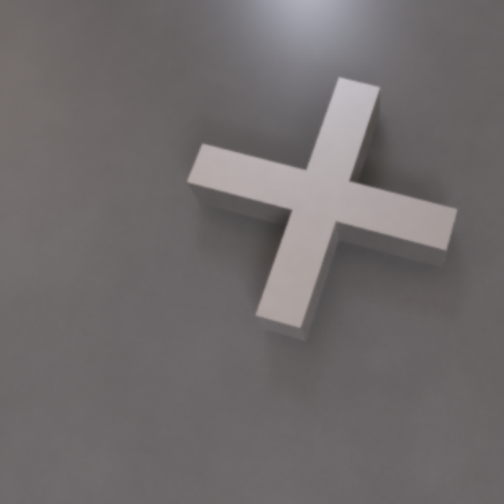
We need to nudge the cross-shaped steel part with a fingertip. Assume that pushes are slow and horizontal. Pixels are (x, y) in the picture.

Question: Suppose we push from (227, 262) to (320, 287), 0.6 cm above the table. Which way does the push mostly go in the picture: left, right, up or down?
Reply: right

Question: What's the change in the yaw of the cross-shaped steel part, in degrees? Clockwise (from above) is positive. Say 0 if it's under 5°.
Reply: -24
